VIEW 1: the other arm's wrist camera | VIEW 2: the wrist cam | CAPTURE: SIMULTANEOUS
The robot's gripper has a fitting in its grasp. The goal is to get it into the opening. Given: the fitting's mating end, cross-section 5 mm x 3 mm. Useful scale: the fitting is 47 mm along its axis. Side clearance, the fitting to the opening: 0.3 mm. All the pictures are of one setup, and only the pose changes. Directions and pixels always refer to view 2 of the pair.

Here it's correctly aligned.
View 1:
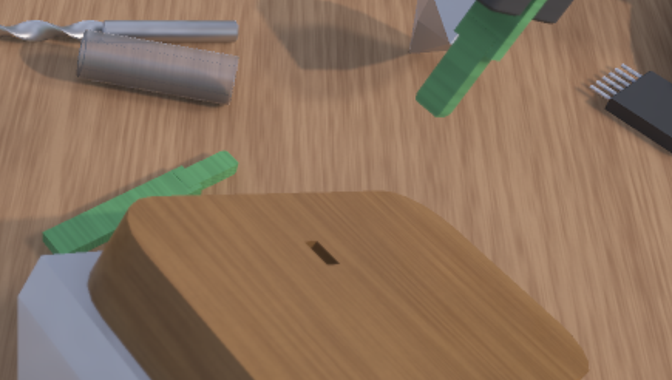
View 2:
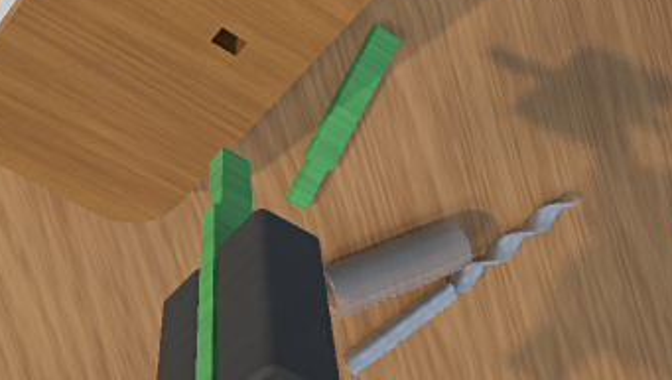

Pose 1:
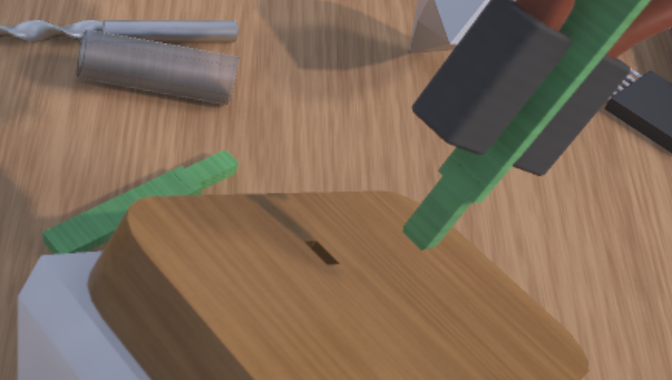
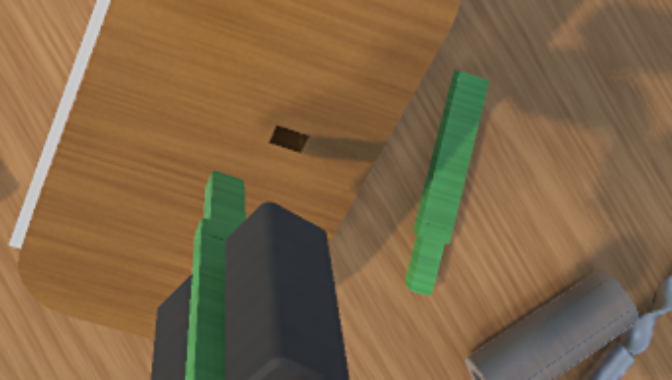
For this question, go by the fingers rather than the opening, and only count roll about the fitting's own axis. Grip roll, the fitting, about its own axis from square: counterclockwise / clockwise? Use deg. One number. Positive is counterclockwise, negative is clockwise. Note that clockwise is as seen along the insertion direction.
16

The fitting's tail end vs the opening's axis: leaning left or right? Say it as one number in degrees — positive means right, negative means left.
0
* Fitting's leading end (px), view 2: [224, 181]
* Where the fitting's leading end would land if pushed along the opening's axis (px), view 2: [224, 130]
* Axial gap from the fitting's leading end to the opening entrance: 11.6 mm

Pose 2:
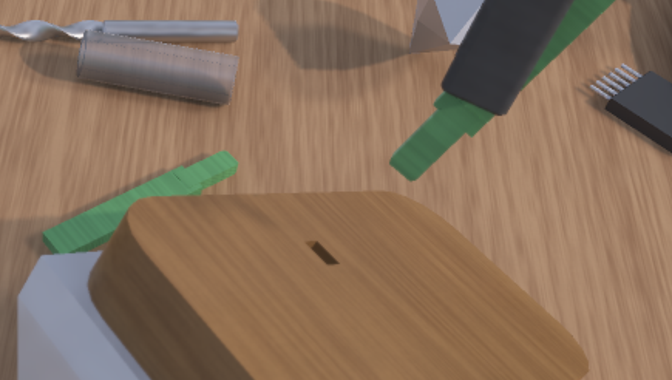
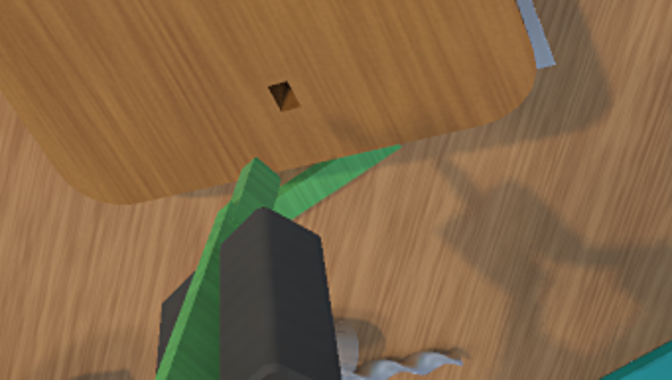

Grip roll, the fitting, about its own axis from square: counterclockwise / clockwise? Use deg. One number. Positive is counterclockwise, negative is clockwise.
-1

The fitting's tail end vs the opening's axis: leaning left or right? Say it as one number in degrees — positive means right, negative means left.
-4
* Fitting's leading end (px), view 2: [262, 171]
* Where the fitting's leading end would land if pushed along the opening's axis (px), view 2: [278, 86]
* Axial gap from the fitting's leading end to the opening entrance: 18.9 mm
